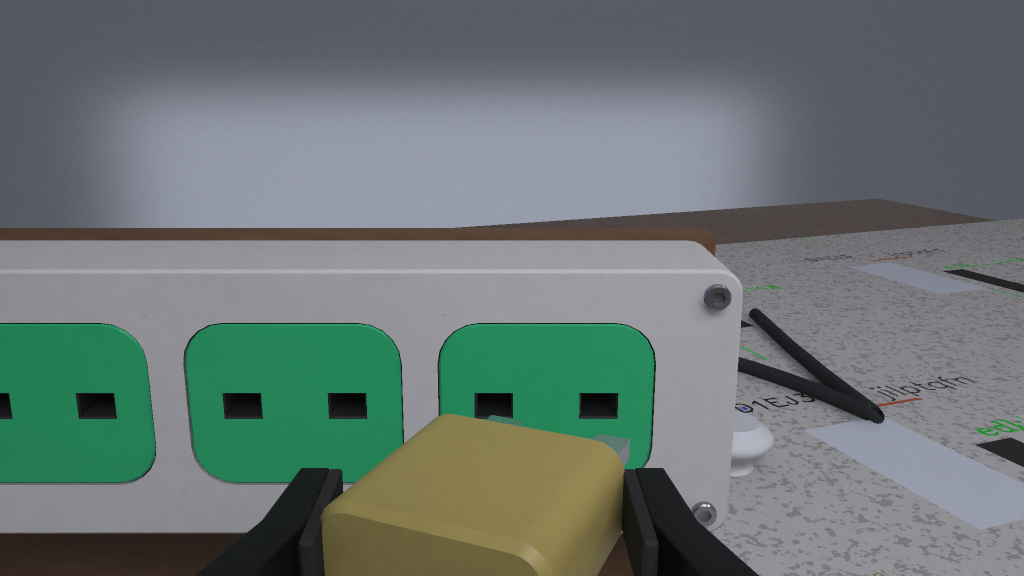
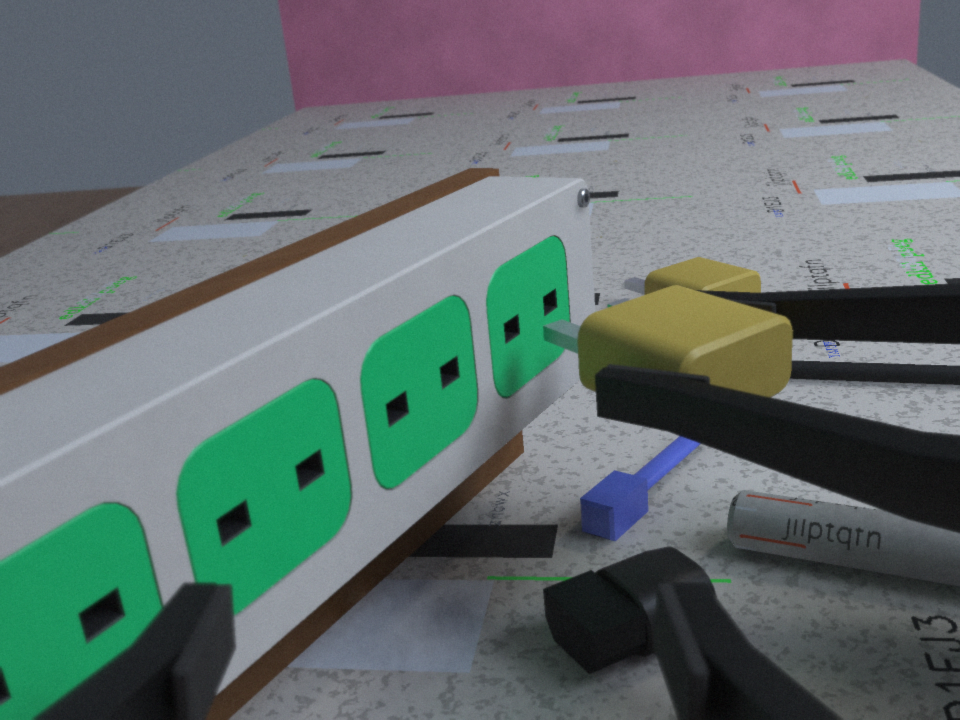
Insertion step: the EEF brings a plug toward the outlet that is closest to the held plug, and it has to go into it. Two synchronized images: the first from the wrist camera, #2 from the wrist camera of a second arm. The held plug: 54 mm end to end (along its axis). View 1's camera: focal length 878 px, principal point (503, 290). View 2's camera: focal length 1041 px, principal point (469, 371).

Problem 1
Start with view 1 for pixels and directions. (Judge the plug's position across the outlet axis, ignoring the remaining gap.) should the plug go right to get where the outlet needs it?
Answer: no

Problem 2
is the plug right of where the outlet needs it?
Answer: yes

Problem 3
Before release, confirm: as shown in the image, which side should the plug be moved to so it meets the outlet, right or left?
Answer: Left

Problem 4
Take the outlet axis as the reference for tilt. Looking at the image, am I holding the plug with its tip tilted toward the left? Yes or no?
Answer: No
